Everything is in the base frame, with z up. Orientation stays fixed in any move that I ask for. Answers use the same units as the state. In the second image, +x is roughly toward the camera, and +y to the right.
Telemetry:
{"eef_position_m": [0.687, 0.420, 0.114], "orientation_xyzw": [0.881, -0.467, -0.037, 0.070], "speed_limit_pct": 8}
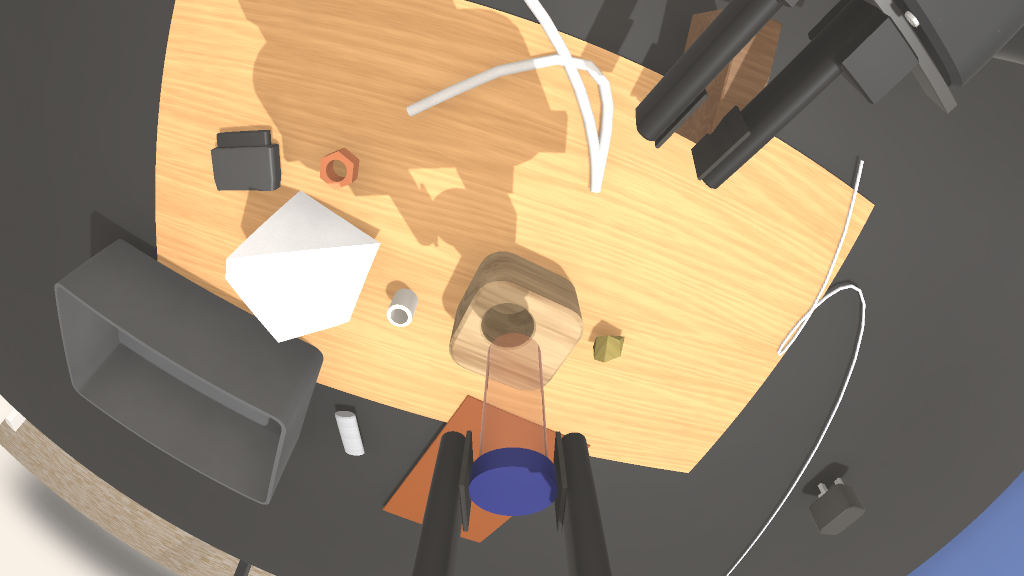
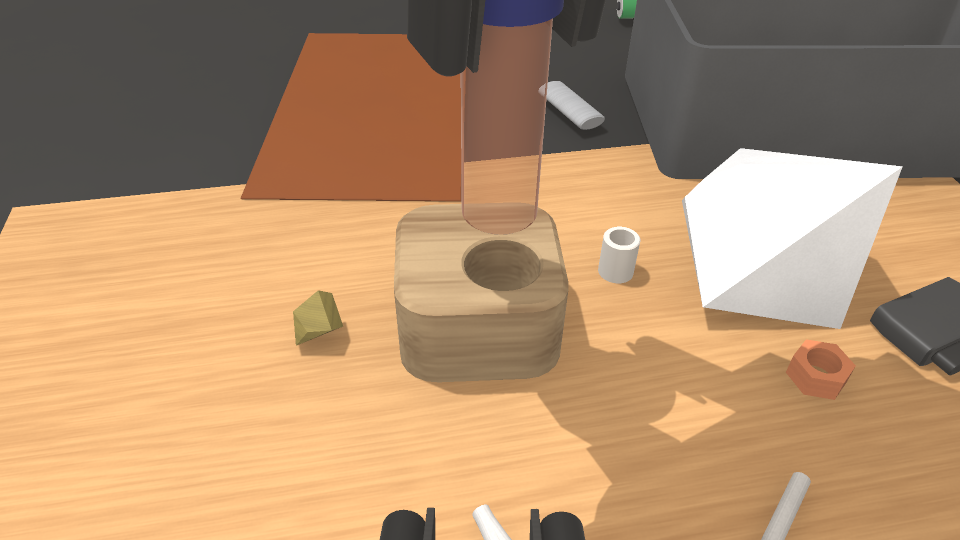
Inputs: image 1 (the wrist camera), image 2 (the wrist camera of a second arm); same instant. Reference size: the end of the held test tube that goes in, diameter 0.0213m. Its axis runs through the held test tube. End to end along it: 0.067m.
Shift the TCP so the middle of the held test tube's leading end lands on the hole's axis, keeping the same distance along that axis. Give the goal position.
[0.683, 0.421, 0.114]
